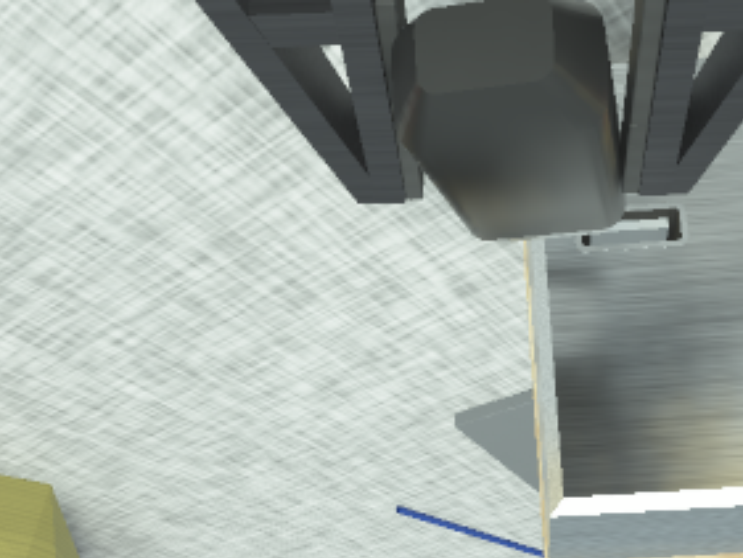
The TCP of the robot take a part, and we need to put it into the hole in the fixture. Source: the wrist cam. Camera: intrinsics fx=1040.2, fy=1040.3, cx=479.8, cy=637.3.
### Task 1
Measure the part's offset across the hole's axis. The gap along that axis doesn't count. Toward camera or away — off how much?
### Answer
3.5 mm toward the camera.

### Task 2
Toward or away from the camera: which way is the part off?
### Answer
Toward the camera
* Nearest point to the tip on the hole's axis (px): (634, 197)

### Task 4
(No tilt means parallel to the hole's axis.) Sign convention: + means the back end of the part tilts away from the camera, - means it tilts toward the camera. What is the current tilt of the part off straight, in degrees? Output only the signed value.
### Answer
-25

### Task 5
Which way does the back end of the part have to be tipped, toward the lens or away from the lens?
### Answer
Away from the lens
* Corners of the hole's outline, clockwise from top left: (579, 214), (678, 207), (682, 240), (582, 246)
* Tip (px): (557, 218)

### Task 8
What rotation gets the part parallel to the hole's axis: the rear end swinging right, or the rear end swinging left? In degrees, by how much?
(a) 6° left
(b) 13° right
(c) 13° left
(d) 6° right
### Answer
d

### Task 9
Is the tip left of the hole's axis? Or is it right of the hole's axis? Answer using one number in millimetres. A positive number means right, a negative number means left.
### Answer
-8.9

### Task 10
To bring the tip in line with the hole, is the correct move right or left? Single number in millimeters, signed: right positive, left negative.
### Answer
8.9
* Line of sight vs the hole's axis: 38°
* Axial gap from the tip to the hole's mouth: 5.3 mm
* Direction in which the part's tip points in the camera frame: [0.19, -0.12, 0.97]
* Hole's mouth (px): (630, 227)
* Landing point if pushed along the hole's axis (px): (556, 247)
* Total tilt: 25°
